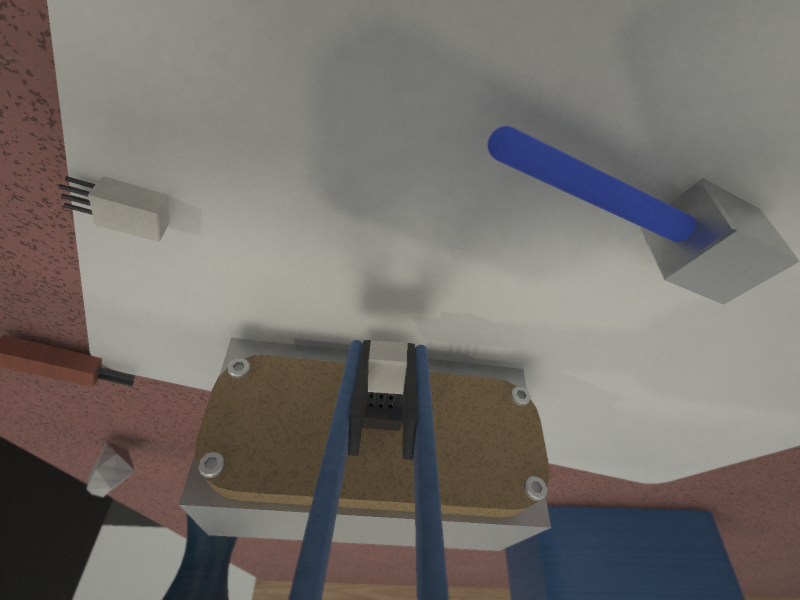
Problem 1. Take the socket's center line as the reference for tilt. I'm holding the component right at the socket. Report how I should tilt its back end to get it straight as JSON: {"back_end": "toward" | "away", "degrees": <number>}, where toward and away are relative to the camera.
{"back_end": "toward", "degrees": 6}

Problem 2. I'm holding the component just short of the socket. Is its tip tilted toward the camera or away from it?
Toward the camera.

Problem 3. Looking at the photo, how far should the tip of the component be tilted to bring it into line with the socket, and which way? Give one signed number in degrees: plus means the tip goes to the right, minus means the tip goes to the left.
-8°

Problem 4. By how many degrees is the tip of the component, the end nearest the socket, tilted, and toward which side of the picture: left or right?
8° to the right

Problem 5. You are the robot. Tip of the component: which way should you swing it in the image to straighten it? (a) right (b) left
b
